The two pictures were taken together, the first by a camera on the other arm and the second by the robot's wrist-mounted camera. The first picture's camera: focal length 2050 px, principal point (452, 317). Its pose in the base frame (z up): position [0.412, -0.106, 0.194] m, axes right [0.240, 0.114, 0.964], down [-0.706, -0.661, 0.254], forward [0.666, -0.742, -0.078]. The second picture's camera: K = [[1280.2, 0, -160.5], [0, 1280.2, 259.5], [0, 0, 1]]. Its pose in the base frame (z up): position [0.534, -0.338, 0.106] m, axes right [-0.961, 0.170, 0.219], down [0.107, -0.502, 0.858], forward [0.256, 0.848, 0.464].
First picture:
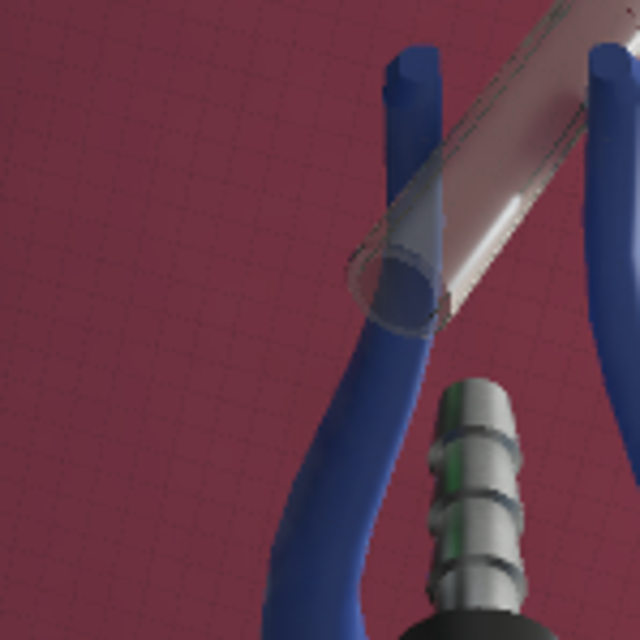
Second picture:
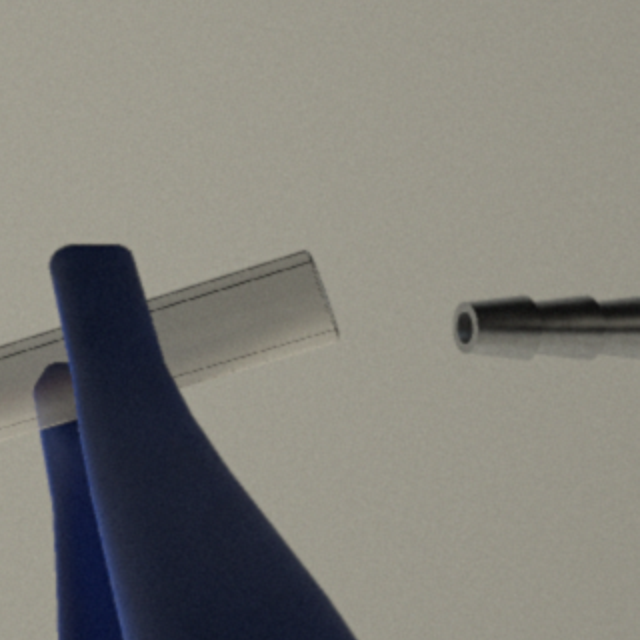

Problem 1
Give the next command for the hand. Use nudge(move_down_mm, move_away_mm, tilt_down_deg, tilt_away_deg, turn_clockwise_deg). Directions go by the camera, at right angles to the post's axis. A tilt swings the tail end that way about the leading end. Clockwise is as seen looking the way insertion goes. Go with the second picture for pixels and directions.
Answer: nudge(3.2, 5.5, -18, -18, 0)

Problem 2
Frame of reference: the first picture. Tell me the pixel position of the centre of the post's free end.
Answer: (473, 405)

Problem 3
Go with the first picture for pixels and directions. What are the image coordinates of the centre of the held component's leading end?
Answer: (396, 292)

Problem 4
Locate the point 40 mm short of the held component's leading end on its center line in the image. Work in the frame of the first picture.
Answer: (584, 44)

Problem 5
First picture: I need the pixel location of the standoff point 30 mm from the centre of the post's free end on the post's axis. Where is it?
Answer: (471, 172)

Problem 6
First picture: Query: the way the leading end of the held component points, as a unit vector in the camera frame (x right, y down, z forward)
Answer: [-0.42, 0.59, -0.69]

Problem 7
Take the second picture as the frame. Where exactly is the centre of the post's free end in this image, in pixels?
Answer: (464, 327)

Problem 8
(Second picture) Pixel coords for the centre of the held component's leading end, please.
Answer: (324, 294)

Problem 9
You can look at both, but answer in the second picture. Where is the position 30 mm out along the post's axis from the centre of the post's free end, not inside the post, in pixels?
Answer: (167, 327)

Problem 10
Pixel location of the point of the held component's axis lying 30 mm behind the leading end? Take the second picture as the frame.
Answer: (29, 384)

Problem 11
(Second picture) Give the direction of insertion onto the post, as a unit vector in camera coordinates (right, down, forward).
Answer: [1.00, 0.00, 0.00]

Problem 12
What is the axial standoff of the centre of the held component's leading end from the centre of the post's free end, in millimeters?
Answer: 16 mm

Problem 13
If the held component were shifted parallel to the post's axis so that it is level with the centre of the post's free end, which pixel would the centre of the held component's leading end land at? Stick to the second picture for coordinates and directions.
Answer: (492, 294)

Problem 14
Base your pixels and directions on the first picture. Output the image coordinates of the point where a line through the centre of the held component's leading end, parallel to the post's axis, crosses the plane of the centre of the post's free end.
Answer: (391, 427)

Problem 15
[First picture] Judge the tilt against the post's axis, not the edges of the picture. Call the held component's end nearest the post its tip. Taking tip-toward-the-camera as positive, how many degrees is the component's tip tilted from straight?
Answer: -2 degrees

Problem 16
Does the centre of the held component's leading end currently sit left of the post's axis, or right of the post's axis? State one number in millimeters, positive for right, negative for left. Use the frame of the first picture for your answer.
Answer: -6

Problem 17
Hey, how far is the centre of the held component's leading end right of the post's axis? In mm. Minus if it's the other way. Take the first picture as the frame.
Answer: -6
